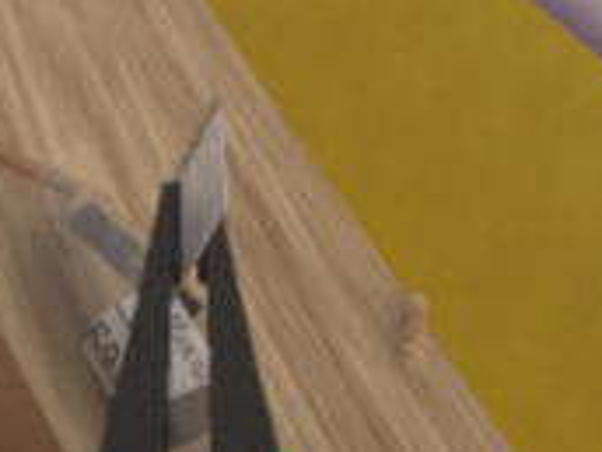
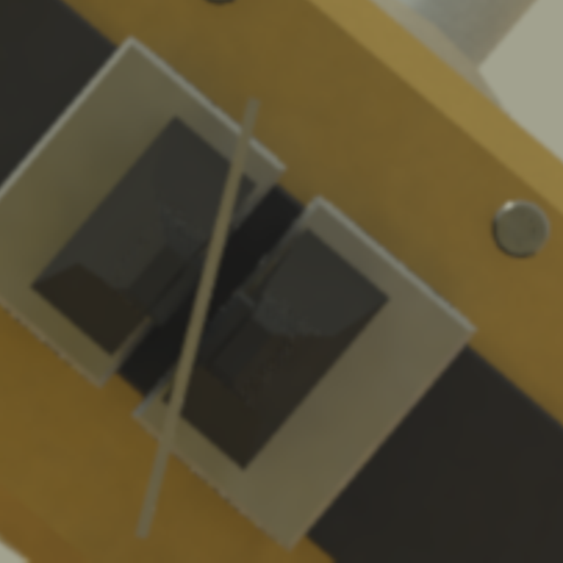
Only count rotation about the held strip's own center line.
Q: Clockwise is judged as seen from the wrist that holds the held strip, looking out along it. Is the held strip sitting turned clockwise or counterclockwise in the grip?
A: clockwise

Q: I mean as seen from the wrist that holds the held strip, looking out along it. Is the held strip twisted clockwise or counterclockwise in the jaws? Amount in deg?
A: clockwise, 26°
